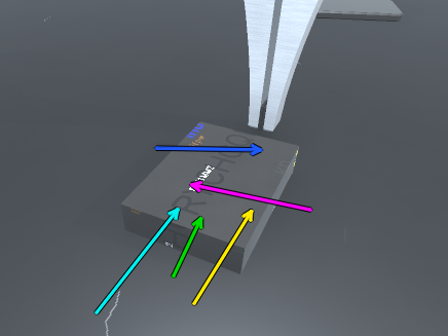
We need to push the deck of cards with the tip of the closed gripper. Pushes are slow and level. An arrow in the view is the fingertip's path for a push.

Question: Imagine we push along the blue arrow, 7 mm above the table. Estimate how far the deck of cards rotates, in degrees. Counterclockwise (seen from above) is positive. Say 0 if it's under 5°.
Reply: -43
